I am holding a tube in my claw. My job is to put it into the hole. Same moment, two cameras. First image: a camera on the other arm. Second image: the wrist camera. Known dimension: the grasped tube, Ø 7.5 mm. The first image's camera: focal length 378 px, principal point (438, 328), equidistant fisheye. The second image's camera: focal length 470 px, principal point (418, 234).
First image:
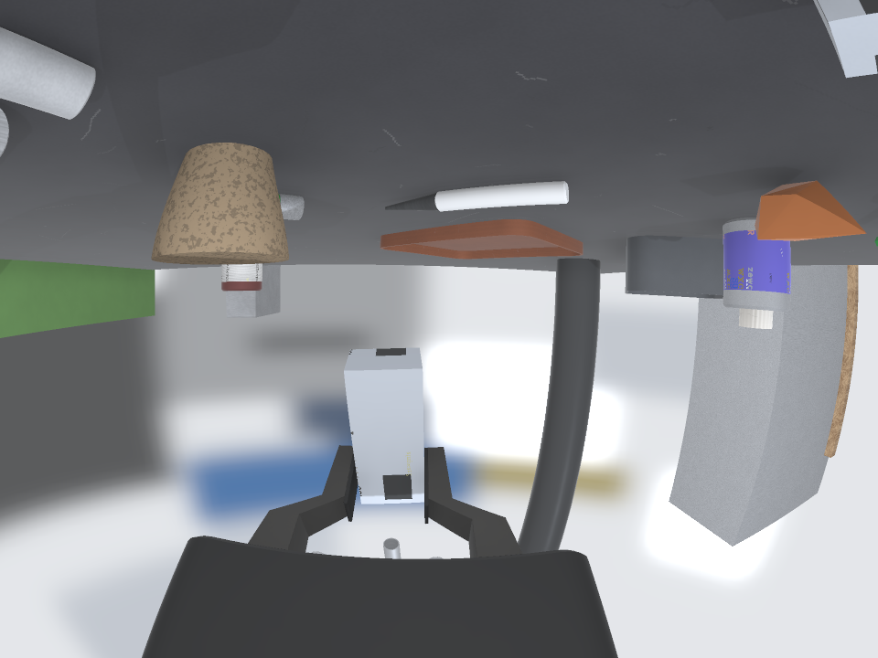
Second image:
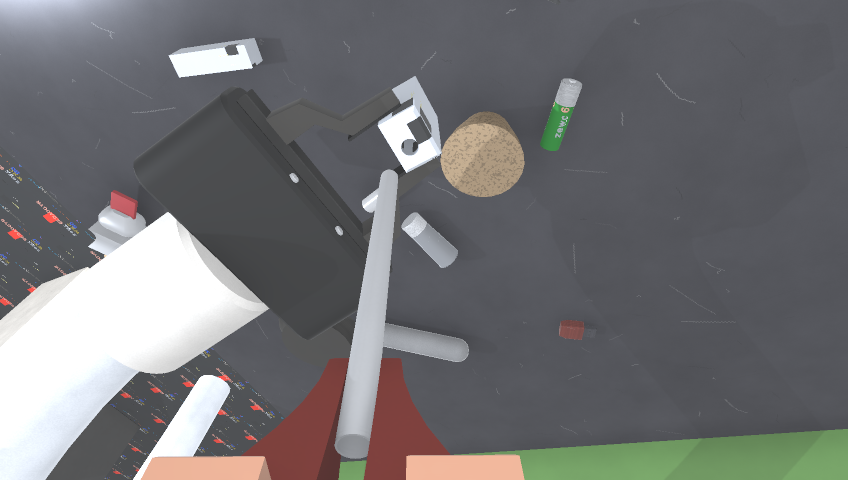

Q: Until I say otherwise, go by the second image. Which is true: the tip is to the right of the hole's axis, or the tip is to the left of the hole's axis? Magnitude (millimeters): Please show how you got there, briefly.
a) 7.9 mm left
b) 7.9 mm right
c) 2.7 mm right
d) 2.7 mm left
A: Tip at (389, 177), hole at (409, 147)
Gap along the axis ≈ 24.0 mm
Pushed straight in, it lands at (392, 157)
Its miss has a component of 16.8 px to the left
Scale that way ≈ 2.13 px/mm
Offset = 16.8 / 2.13 = 7.9 mm
Answer: a
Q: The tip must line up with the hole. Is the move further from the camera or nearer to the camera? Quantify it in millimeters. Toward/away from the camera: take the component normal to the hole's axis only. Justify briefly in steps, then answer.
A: The second image: tip at (389, 177), hole at (409, 147)
The first image: tip at (391, 543), hole at (388, 493)
Let g be the gap along the axis, d the offset away from the second image's camera, and s the offset to the right in the second image
s ≈ -7.9 mm
In the second image it looks 13.3 mm out along the axis: 0.34 g + 0.94 d + 0.05 s = 13.3
In the first image it looks 24.1 mm out along the axis: 0.73 g + 0.35 d - 0.59 s = 24.1
Solving: g = 23.8 mm, d = 6.0 mm
Answer: 6.0 mm nearer
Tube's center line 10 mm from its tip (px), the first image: (392, 556)
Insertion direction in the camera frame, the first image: [0.01, -0.95, -0.32]
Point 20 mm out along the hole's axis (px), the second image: (409, 163)
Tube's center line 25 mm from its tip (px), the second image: (386, 203)
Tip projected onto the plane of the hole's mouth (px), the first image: (387, 509)
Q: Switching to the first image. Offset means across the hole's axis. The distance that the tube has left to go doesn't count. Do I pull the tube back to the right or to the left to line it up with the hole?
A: right
